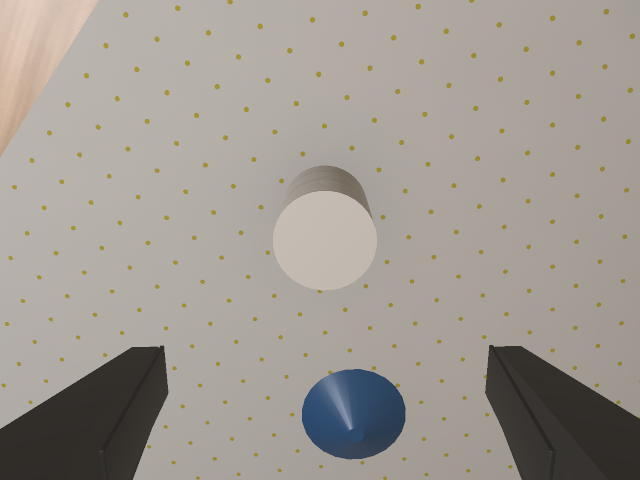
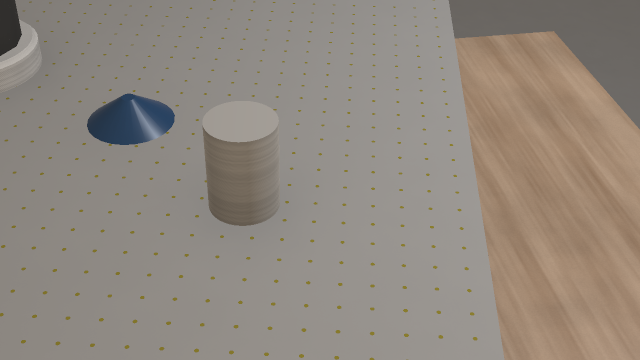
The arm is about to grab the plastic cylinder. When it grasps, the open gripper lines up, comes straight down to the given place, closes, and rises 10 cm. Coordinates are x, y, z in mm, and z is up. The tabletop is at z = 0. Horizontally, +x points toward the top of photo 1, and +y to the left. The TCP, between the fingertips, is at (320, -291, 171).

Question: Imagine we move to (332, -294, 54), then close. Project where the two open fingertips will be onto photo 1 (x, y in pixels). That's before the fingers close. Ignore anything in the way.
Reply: (250, 187) and (414, 186)

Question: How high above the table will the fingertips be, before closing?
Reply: 54 mm

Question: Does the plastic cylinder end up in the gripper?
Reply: No.

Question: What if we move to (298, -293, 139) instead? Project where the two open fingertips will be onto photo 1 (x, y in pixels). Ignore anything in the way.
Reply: (212, 385) and (452, 385)

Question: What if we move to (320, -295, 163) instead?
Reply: (195, 350) and (495, 350)

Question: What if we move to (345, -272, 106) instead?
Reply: (151, 179) and (366, 178)
